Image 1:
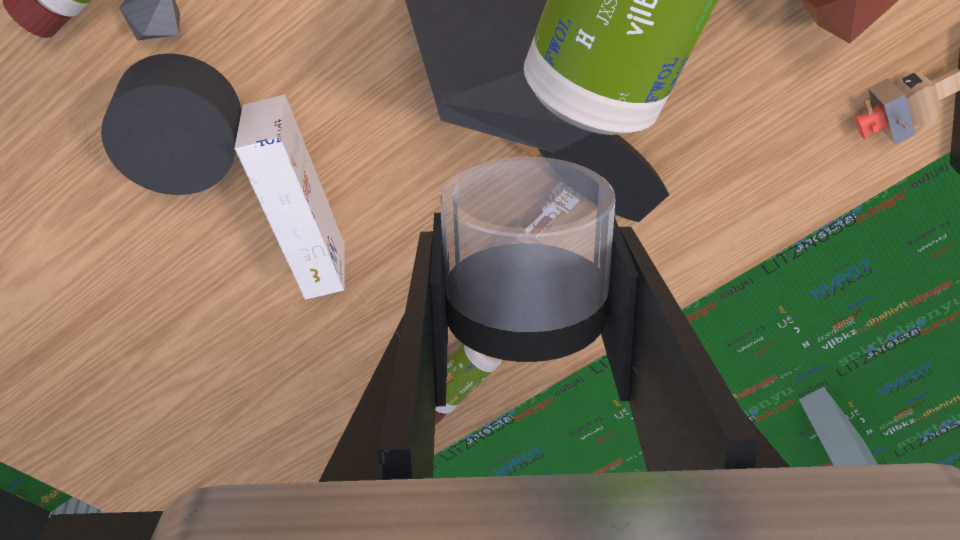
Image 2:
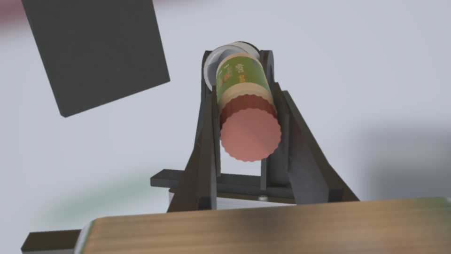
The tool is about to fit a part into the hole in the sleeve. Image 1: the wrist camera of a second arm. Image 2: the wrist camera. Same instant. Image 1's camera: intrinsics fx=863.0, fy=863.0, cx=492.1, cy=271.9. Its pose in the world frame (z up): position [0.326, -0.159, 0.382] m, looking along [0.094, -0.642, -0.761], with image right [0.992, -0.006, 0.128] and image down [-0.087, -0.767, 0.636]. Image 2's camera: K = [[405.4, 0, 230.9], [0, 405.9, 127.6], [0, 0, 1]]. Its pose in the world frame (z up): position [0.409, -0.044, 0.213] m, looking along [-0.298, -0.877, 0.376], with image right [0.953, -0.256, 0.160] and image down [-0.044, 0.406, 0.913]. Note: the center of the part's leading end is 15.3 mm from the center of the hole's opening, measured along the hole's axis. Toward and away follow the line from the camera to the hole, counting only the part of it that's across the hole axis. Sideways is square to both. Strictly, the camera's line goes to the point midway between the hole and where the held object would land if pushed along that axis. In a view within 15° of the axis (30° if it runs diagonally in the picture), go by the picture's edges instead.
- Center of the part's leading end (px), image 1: (587, 98)
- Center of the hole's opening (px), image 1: (527, 192)
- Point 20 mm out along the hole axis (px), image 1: (529, 74)
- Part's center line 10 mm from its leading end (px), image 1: (611, 43)
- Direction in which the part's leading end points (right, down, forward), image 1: [-0.29, 0.69, 0.66]
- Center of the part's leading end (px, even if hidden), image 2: (239, 74)
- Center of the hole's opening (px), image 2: (229, 73)
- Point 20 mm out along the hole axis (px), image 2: (218, 79)
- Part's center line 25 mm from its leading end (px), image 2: (243, 94)
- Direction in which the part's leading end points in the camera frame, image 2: [-0.04, -0.47, 0.88]
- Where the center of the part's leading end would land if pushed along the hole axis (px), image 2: (247, 69)
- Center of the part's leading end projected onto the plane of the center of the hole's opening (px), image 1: (582, 185)

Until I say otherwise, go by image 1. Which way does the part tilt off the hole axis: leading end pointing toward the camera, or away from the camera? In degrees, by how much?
Away, 11 deg

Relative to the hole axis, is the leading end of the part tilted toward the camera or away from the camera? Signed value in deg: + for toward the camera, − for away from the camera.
-11

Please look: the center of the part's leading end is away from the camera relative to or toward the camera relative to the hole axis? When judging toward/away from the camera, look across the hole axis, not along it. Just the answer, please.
Away

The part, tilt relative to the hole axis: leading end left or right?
Left

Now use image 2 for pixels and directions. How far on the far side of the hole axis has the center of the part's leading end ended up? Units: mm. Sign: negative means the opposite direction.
-9.1

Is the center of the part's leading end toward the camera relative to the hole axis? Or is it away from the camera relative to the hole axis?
Toward
